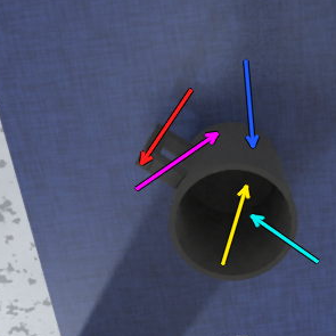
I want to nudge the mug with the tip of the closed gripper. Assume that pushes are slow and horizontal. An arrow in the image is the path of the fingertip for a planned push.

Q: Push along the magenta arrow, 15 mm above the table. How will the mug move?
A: It slides, and turns clockwise by about 35° (seen from above).
